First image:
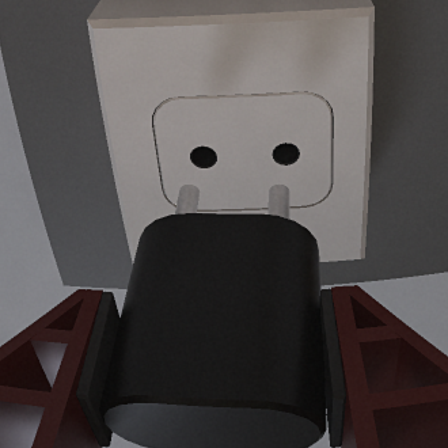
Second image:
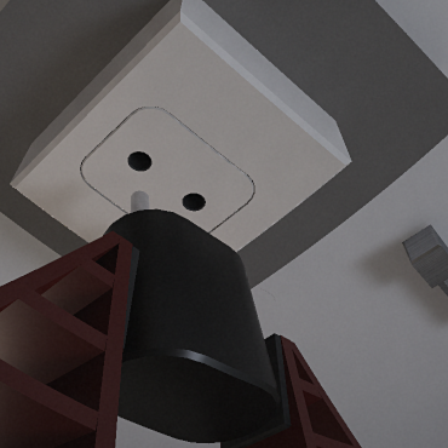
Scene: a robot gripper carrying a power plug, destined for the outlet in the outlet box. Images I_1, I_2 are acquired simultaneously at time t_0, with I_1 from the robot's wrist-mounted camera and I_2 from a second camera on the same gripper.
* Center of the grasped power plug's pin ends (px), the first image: (234, 190)
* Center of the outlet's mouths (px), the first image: (244, 156)
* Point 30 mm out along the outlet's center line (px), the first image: (242, 242)
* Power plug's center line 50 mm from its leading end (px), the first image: (213, 401)
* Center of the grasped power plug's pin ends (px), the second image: (169, 217)
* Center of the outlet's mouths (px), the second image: (167, 182)
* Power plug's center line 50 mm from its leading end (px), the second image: (186, 379)
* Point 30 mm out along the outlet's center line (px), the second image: (157, 260)
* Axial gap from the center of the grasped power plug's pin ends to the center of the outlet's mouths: 13 mm
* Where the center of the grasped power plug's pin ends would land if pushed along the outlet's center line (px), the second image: (173, 186)
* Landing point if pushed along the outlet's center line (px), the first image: (235, 156)

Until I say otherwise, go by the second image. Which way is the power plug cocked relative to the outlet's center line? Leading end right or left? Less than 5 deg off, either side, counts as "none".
Left

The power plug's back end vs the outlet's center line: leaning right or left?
Right

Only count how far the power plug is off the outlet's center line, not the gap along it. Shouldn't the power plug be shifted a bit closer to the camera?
Yes

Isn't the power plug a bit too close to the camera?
No

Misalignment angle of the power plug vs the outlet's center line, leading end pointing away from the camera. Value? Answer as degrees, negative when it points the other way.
4

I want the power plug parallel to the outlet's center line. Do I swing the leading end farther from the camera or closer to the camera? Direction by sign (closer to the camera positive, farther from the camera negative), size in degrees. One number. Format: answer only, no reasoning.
4

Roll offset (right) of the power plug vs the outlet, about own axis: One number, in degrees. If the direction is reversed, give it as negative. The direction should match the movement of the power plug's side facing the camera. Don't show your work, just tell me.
0

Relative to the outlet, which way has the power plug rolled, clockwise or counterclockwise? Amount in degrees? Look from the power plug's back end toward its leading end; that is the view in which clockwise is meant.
0 deg

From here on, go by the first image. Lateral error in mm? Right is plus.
-2 mm

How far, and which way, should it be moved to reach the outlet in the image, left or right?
2 mm right

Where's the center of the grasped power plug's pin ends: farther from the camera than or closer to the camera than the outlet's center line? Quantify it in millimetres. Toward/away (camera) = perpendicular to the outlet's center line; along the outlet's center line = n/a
0 mm
